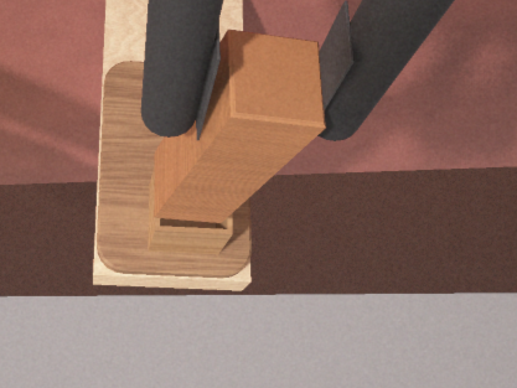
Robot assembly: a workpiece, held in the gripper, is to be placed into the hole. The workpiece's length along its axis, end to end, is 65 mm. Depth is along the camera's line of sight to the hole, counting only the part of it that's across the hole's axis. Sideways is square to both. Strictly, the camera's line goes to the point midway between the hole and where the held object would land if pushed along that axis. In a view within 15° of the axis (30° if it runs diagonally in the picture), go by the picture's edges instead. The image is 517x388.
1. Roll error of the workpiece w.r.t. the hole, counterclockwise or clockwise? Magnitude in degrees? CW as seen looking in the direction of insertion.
counterclockwise, 1°
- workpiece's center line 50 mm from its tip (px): [249, 111]
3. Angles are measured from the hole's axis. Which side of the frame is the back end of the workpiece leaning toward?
Right
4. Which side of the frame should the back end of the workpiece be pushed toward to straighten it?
Left
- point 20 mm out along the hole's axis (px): [205, 170]
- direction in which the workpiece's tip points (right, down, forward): [-0.20, 0.30, 0.93]
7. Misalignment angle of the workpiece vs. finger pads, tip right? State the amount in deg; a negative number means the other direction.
-11
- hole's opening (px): [193, 195]
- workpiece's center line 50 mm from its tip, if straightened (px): [220, 106]
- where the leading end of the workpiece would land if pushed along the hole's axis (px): [181, 201]
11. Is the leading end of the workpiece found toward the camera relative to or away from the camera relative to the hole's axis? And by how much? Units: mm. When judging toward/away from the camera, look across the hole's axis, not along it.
toward, 3.2 mm
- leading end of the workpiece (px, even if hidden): [186, 188]
